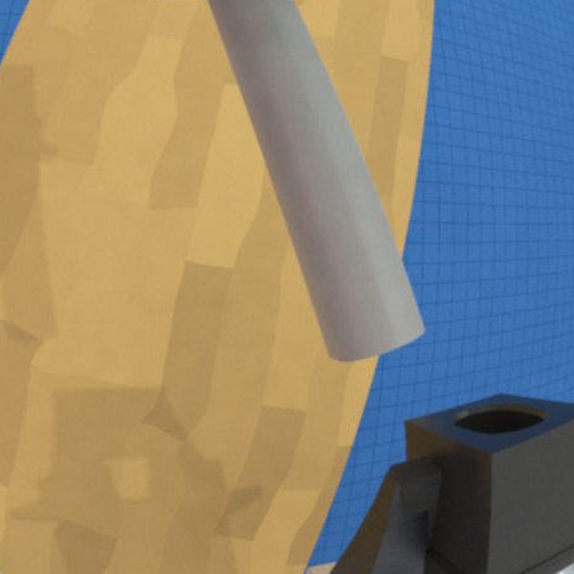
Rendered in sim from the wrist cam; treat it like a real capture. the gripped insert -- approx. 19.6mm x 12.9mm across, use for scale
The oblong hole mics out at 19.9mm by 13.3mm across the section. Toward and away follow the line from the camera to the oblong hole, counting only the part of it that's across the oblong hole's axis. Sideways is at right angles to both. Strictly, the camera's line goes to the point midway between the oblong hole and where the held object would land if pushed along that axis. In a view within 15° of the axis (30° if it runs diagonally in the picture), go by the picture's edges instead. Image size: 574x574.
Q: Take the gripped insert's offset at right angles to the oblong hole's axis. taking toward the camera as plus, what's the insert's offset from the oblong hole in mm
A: +20.2 mm
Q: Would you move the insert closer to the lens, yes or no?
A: No
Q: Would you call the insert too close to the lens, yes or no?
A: Yes
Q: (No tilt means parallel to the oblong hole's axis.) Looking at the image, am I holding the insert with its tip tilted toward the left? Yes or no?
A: No
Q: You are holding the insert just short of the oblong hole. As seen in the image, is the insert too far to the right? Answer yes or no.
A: No
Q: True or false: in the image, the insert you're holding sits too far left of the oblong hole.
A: True
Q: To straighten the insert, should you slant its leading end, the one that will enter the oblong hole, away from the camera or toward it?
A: toward
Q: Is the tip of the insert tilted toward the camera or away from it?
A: away
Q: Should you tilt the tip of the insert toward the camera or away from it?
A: toward
